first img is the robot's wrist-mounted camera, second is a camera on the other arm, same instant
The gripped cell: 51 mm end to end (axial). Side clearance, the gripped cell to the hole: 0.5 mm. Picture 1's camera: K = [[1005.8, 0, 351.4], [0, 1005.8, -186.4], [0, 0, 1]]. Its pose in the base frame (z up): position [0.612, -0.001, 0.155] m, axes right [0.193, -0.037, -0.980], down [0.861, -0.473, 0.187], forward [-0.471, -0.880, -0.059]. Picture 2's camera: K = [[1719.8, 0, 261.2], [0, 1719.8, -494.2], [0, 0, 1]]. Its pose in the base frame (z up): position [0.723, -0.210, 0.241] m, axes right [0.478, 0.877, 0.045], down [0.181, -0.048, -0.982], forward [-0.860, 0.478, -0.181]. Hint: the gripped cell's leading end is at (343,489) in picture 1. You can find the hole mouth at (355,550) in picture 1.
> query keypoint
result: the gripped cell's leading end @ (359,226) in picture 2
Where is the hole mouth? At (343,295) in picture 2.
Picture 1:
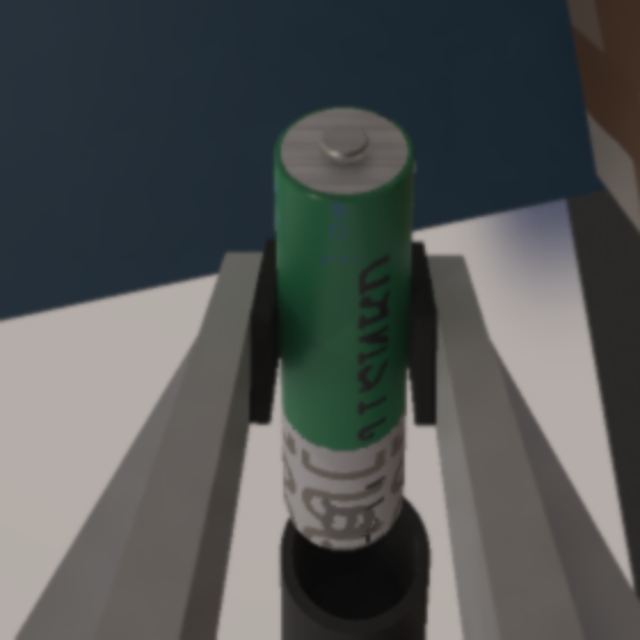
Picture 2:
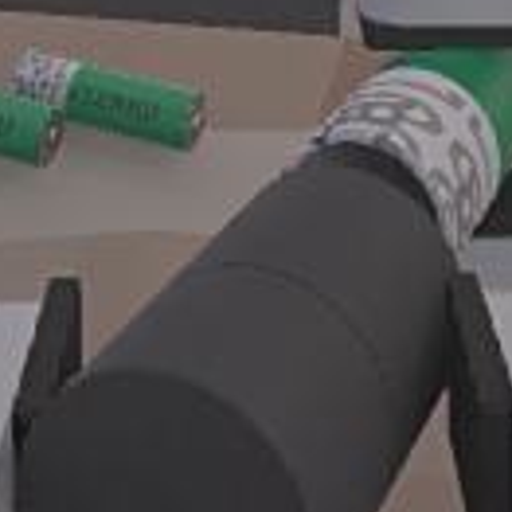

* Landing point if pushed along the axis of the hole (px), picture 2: (323,271)
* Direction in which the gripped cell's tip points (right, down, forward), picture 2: [-0.36, 0.00, -0.93]
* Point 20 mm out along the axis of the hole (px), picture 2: (419,193)

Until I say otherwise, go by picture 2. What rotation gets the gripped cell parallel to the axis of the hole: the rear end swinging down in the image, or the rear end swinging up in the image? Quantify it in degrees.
0 degrees

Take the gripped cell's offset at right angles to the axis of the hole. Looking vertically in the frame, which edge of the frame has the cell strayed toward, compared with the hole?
The top edge
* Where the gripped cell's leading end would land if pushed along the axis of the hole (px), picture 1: (343,537)
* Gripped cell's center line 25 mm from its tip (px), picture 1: (344,333)
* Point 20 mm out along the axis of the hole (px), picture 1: (357,432)
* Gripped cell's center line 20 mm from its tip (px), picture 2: (428,137)

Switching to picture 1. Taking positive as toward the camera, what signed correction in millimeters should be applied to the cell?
+1.5 mm

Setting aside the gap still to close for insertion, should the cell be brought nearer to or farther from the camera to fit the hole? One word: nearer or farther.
nearer
